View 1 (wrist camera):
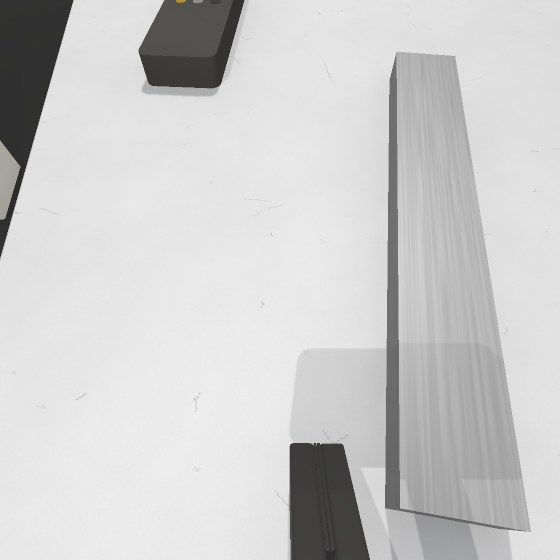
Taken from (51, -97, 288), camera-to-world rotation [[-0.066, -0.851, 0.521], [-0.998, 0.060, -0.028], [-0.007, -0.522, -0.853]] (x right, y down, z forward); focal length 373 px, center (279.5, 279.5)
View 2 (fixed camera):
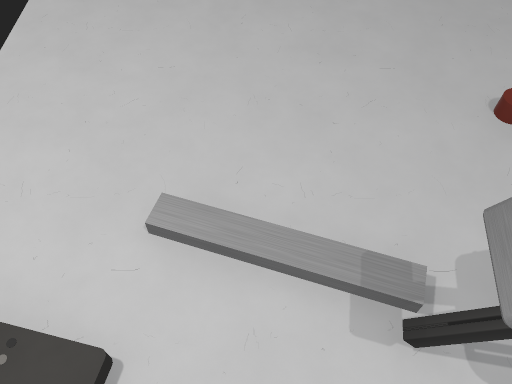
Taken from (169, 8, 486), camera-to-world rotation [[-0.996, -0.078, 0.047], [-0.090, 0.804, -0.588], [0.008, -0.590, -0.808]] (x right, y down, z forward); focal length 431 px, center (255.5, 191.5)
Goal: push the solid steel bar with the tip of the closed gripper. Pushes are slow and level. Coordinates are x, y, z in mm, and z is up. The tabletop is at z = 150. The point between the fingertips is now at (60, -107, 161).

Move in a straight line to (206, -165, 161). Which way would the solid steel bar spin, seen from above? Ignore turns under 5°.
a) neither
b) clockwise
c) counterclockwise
a

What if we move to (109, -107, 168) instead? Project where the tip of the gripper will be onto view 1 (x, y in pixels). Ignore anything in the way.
(301, 314)

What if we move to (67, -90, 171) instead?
(258, 442)

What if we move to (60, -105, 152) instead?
(307, 473)

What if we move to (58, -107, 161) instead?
(316, 476)
